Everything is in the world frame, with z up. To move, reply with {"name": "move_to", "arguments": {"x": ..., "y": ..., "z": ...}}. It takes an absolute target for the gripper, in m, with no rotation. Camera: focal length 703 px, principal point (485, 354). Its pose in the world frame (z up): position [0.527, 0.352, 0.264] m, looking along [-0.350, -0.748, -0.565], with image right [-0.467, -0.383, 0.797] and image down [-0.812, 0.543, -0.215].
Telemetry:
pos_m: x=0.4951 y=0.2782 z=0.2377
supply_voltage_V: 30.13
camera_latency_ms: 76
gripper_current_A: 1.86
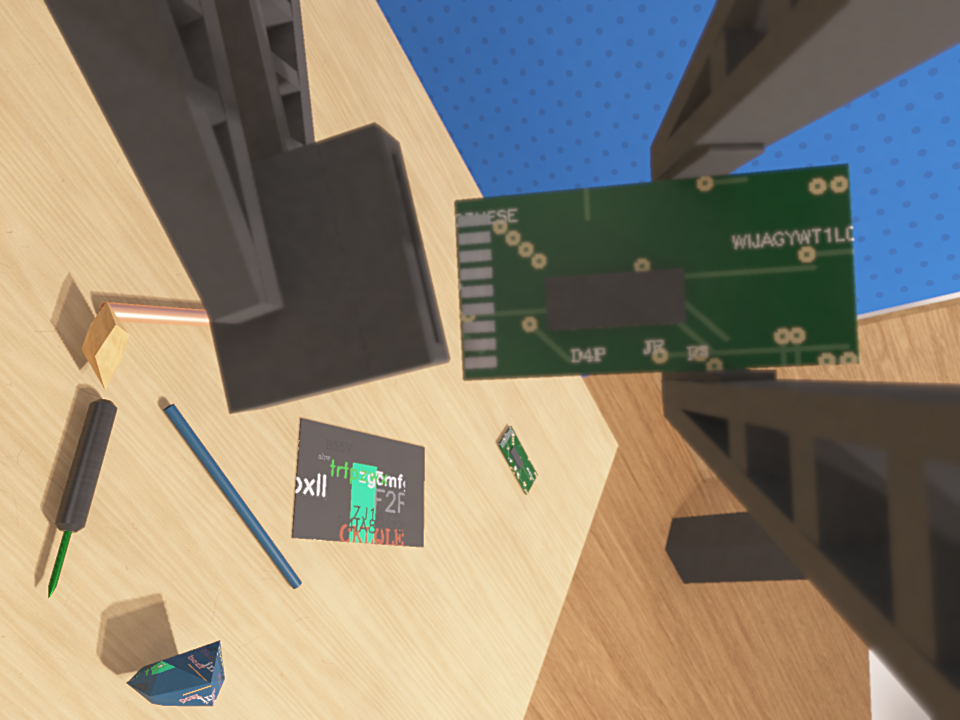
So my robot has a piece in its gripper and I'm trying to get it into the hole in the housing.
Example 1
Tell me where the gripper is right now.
x=0.4951 y=0.2782 z=0.2377
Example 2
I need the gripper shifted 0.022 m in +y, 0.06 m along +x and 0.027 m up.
{"name": "move_to", "arguments": {"x": 0.5551, "y": 0.3002, "z": 0.2647}}
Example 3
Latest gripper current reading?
1.86 A
